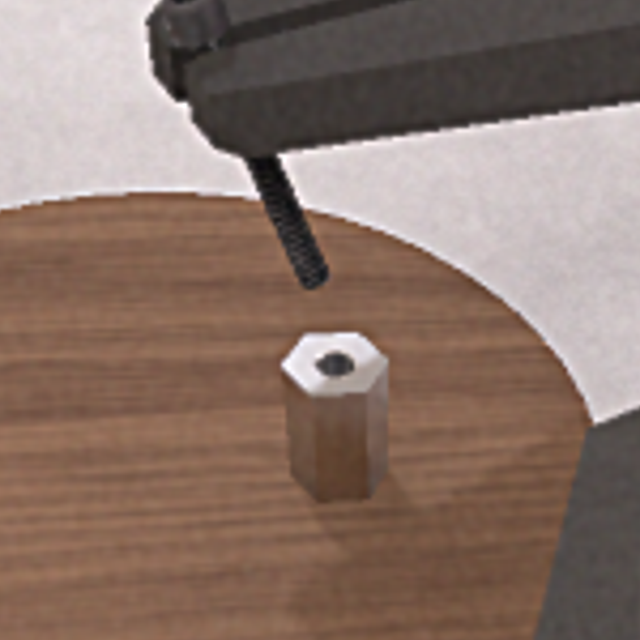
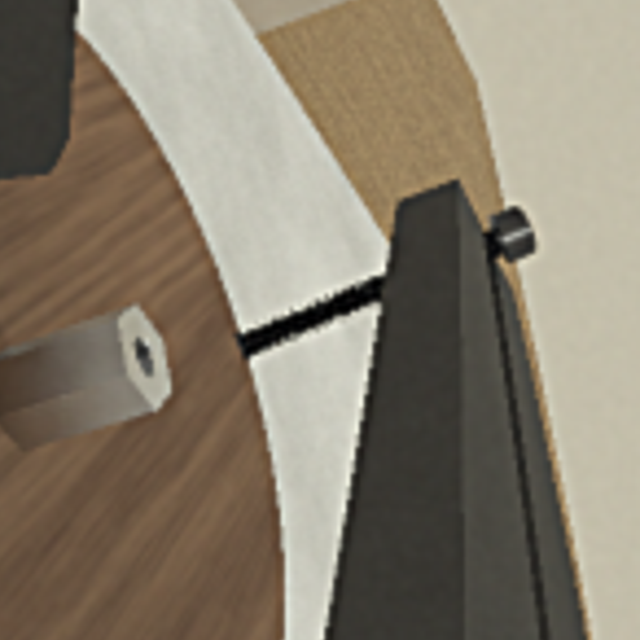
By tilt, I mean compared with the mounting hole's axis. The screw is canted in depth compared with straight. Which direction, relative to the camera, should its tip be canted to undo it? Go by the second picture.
Away from the camera
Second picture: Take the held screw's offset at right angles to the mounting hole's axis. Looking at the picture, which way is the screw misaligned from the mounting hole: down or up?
Down
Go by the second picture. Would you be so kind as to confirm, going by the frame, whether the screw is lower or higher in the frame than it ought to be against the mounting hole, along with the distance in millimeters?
Lower, 1.7 mm
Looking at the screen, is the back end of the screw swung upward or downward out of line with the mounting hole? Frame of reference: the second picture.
upward
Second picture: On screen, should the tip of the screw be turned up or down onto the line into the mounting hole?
up
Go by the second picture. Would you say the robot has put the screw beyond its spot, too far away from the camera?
Yes
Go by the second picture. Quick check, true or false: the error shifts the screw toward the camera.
False
